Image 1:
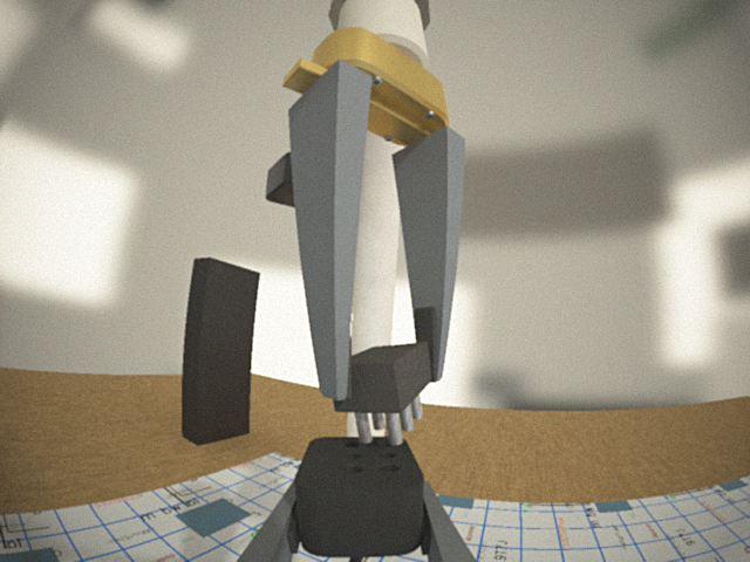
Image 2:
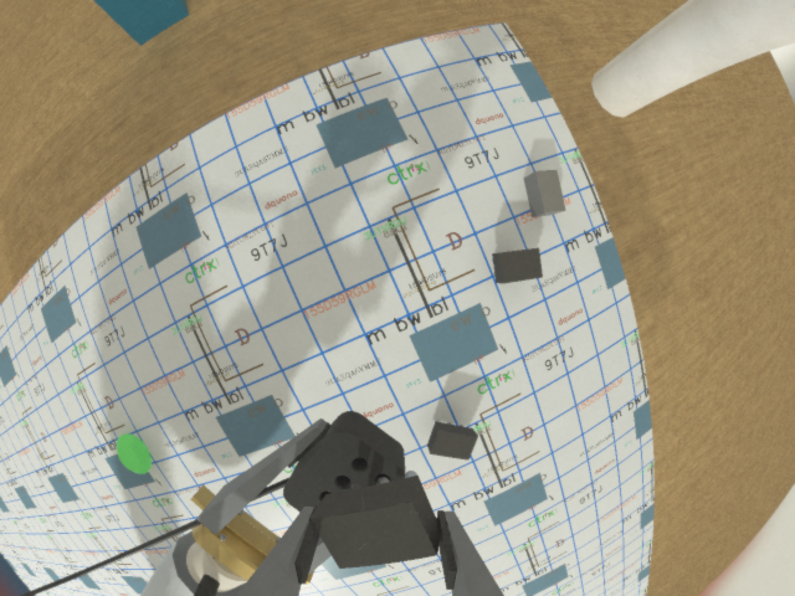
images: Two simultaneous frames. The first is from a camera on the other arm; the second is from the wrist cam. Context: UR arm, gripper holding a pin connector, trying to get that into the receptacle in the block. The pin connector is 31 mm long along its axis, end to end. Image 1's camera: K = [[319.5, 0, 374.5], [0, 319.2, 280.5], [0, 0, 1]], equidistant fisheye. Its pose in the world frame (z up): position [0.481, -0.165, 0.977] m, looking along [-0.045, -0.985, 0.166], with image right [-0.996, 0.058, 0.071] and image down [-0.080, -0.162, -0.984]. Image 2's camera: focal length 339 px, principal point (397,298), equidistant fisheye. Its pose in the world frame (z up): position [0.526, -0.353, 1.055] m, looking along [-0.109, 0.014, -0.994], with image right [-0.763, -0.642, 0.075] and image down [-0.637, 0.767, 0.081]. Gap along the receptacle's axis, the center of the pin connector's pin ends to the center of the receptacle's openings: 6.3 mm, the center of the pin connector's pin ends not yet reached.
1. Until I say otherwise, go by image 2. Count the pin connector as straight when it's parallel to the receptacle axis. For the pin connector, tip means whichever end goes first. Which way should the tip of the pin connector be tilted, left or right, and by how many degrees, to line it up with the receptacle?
Left, 9.4 degrees

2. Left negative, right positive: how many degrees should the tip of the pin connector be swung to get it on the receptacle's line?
-9.4°

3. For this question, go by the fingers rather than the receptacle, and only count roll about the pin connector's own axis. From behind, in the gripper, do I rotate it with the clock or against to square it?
with

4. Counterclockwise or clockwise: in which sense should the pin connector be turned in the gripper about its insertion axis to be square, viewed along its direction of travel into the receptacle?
Clockwise

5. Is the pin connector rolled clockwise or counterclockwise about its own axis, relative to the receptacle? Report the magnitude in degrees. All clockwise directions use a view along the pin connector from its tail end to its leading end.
29.5 degrees clockwise

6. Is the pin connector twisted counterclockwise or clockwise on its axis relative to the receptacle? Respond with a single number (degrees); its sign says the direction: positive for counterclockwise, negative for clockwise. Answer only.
-29.5

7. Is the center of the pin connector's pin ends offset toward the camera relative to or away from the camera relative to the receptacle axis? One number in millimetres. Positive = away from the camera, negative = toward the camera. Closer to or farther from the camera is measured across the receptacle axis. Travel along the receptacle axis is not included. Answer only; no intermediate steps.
-4

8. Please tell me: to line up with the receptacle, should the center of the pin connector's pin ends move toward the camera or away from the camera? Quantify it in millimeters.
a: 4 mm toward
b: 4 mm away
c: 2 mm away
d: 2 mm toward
b

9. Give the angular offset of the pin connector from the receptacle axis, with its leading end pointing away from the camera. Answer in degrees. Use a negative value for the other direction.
0.9
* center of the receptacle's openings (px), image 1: (369,454)
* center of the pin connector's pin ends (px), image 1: (393,428)
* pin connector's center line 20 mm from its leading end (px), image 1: (385,381)
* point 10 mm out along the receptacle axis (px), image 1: (369,429)
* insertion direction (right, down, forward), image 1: [0.01, 0.99, -0.16]
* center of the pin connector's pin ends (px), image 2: (388,493)
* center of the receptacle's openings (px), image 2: (354,489)
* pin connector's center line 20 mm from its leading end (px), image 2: (379,521)
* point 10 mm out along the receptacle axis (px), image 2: (351,502)
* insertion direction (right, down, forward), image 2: [-0.01, -0.03, 1.00]
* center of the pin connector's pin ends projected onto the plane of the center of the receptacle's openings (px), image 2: (389,485)
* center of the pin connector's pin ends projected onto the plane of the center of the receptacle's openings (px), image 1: (393,443)

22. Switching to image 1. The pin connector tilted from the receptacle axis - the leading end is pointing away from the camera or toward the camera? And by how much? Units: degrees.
5.1 degrees away

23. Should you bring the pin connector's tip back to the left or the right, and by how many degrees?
The left, 8.0°
